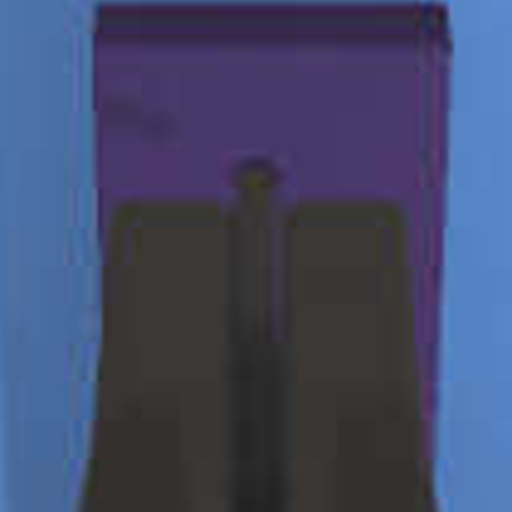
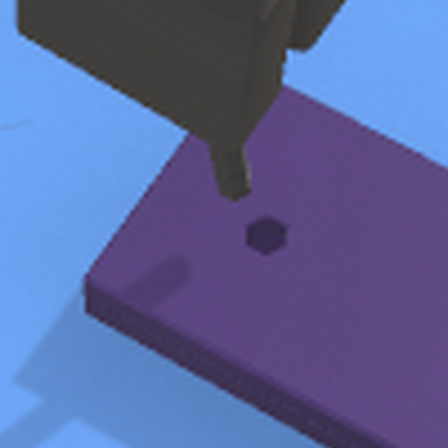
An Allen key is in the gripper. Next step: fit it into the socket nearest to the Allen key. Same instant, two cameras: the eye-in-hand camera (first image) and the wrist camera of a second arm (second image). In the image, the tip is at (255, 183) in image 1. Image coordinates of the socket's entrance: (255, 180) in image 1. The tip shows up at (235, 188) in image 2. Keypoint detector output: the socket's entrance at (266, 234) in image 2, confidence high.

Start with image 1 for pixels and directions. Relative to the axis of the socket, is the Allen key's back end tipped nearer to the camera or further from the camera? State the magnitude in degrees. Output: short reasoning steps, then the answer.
Tip at (255, 183)
30 mm back along its center line: (257, 392)
If it were straight, that would be at (256, 451)
The difference has a component of 56.2 px nearer to the camera
At about 13.17 px/mm, that's 56.2 / 13.17 = 4.3 mm
Its back end leans asin(4.3 / 30) = 8° that way, so its tip points further from the camera
Final answer: 8° nearer
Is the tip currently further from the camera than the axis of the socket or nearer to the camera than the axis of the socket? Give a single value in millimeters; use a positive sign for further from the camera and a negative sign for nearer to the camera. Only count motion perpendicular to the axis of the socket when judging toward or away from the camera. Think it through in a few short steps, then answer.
Image 1: tip at (255, 183), socket at (255, 180)
Image 2: tip at (235, 188), socket at (266, 234)
Let g be the gap along the axis, d the offset away from image 1's camera, and s the offset to the right in image 1
s ≈ 0.0 mm
In image 1 it looks 0.2 mm out along the axis: 0.54 g + 0.84 d = 0.2
In image 2 it looks 3.9 mm out along the axis: 0.48 g - 0.45 d + 0.75 s = 3.9
Solving: g = 5.2 mm, d = -3.1 mm
Final answer: -3.1
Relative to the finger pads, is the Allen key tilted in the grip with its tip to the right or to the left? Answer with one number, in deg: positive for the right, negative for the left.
0
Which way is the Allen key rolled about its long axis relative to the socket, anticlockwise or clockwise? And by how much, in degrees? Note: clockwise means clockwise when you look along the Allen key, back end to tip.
Can't tell exactly from this view: somewhere between 13° clockwise and 18° anticlockwise. I'd look again from closer, or from another side.
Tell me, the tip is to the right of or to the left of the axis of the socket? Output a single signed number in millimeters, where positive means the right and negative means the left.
0.0
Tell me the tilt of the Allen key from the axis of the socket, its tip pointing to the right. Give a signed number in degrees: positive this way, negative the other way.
0
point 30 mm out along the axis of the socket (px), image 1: (255, 437)
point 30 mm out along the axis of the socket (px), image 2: (268, 41)
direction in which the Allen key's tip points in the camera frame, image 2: [0.14, 0.53, 0.84]
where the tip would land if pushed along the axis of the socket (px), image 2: (236, 218)
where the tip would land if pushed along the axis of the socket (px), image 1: (255, 145)
